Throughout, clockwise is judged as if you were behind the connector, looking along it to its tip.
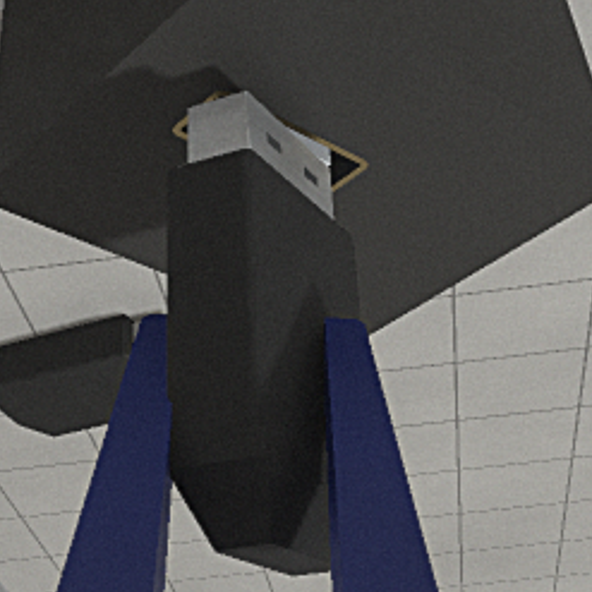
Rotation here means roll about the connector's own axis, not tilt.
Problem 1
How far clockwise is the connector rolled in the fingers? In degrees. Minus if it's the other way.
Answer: -28

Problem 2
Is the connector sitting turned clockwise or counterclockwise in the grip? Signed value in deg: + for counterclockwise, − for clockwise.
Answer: 28
